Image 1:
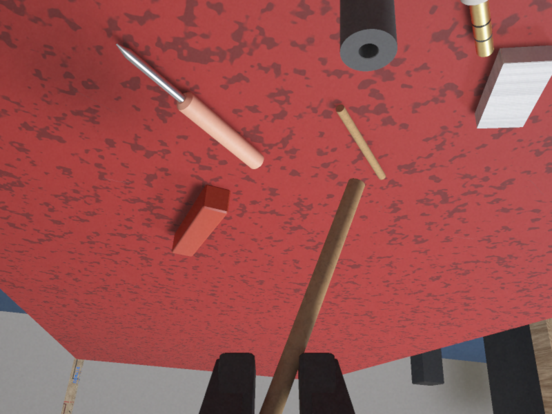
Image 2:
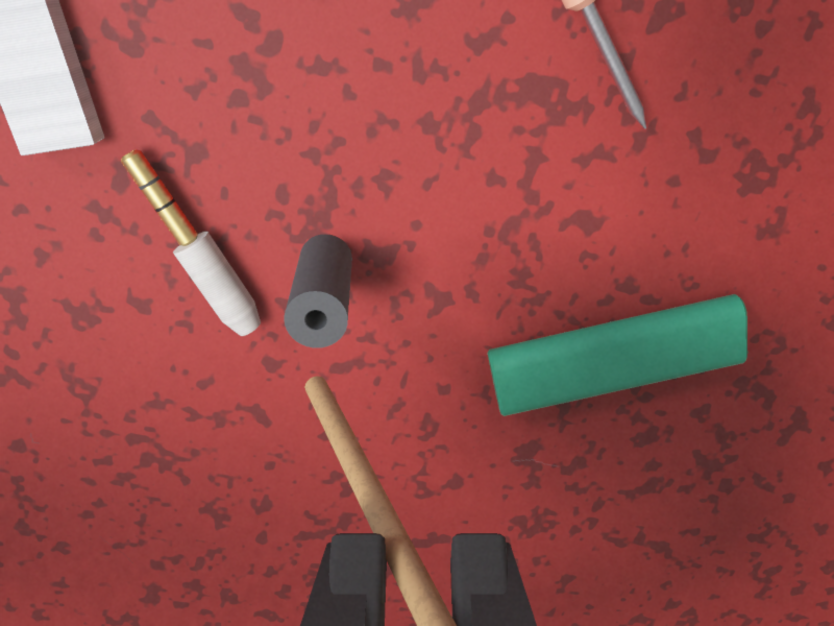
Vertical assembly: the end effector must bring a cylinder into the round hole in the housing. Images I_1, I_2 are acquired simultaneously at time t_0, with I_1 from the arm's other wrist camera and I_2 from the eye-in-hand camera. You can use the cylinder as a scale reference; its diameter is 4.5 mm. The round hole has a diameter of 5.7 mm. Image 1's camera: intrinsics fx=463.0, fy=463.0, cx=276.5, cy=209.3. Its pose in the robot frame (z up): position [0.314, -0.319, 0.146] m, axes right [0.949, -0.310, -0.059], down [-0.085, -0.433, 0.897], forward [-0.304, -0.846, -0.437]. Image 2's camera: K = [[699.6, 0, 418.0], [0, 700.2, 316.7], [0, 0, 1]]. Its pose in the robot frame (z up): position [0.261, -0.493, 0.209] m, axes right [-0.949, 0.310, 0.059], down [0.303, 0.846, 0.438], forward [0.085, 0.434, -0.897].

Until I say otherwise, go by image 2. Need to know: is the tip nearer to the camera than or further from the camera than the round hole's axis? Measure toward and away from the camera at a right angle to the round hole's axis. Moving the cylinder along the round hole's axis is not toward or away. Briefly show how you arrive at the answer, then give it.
Image 2: tip at [315, 385], round hole at [316, 320]
Image 1: tip at [356, 183], round hole at [368, 51]
Let g be the gap along the axis, d the offset away from image 2's camera, and s the offset to the right in image 2
s ≈ 2.2 mm
In image 2 it looks 13.2 mm out along the axis: 0.45 g + 0.89 d - 0.01 s = 13.2
In image 1 it looks 32.6 mm out along the axis: 0.71 g - 0.65 d - 0.27 s = 32.6
Solving: g = 41.3 mm, d = -6.0 mm
So: Nearer

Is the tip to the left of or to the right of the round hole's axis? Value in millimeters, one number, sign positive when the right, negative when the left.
2.2

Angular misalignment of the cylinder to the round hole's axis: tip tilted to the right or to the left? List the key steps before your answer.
Tip at [315, 385]
50 mm back along its center line: [402, 557]
If it were straight, that would be at [290, 573]
The difference has a component of 109.7 px to the right
At about 7.01 px/mm, that's 109.7 / 7.01 = 15.6 mm
Its rear end leans asin(15.6 / 50) = 18° that way, so its tip points to the left
So: Left
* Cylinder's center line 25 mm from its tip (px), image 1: [325, 267]
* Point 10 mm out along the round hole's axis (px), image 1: [369, 77]
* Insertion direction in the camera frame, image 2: [-0.06, -0.44, 0.90]
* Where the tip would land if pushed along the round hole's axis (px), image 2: [327, 301]
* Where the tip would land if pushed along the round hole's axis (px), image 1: [354, 64]

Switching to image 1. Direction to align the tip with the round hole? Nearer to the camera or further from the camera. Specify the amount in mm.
Nearer, 4.7 mm

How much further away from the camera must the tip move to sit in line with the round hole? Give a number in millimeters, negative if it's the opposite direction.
-4.7
